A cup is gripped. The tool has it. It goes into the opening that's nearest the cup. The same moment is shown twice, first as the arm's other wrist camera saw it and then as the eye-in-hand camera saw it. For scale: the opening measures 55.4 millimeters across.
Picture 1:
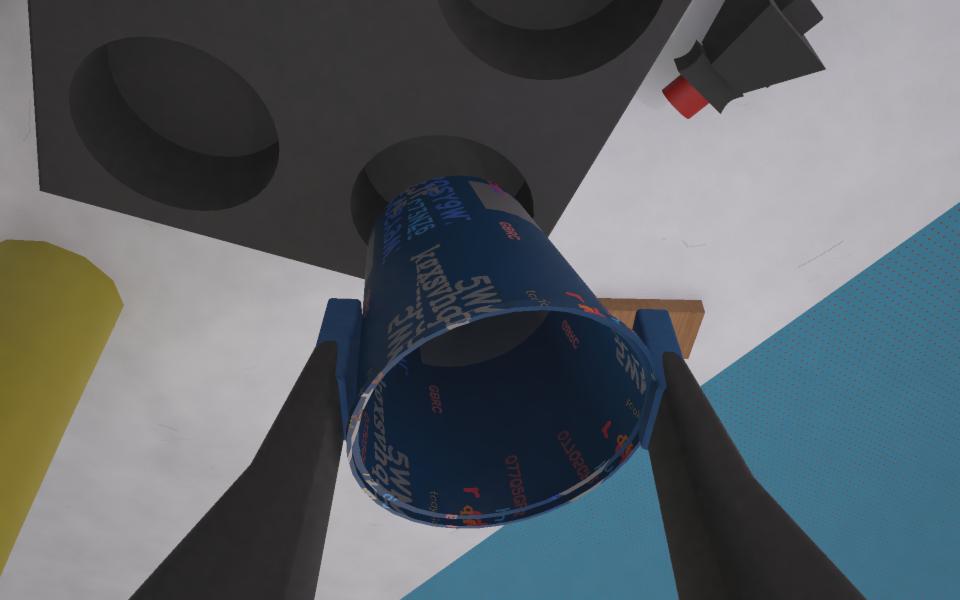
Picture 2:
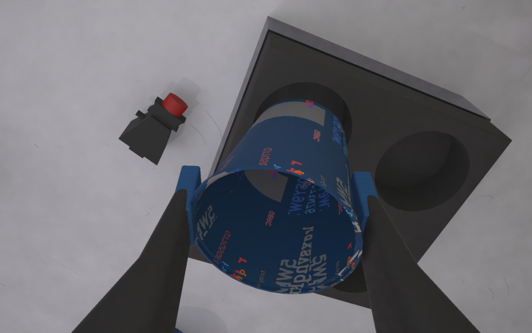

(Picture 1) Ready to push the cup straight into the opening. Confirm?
No. Swing the cup's rear end 12 deg to the left and 8 deg away from the viewer, pivoting on its leading end. Move the cup 3.1 mm to the left. Then slide it straight in.
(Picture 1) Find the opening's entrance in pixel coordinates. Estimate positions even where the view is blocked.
x=442, y=213
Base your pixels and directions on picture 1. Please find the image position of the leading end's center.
x=450, y=249
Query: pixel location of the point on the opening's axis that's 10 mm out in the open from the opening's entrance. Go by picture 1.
x=440, y=235
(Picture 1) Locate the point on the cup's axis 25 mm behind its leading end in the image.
x=467, y=302
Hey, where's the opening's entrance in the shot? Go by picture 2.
x=302, y=130
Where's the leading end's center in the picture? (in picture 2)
x=299, y=140
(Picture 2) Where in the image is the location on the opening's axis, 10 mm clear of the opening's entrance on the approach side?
x=303, y=138
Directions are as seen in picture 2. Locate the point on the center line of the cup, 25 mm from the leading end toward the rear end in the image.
x=291, y=168
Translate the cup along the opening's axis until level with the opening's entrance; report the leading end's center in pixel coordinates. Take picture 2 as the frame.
x=297, y=128
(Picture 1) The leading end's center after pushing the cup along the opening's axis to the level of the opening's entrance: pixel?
x=452, y=216
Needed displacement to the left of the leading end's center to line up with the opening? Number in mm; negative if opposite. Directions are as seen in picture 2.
-2.7
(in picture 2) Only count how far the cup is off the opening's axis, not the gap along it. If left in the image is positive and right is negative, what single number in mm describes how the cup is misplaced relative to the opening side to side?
+2.7 mm
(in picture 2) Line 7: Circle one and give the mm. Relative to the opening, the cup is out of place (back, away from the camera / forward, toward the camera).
Forward, toward the camera, 1.8 mm
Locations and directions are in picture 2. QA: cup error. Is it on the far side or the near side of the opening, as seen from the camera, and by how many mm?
Near side, 1.8 mm
